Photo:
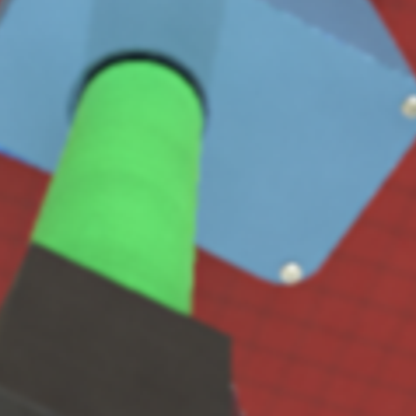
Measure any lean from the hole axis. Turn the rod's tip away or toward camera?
toward
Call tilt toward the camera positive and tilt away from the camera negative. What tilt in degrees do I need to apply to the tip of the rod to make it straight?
+3°
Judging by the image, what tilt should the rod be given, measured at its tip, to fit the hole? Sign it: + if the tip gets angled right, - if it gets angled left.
-5°
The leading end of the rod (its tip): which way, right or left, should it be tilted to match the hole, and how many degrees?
Left, 5°
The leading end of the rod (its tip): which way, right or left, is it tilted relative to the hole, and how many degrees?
Right, 5°
